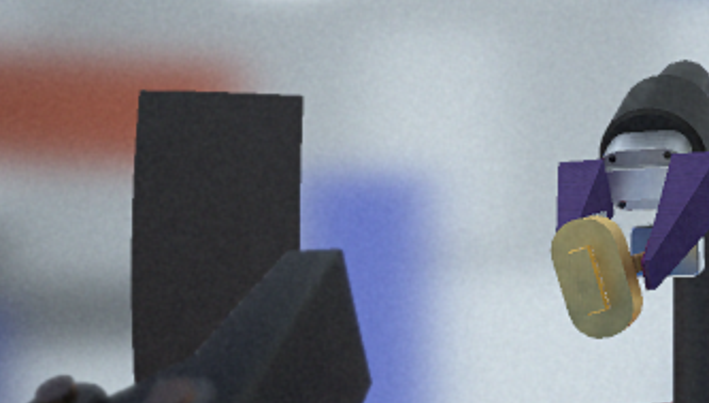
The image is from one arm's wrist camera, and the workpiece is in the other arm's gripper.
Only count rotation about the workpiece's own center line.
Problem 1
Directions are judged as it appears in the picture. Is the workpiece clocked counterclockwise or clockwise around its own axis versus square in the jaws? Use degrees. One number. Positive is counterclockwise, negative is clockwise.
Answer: 13.9
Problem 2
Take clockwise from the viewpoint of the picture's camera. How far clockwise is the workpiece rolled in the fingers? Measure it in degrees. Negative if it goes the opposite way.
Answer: -13.9
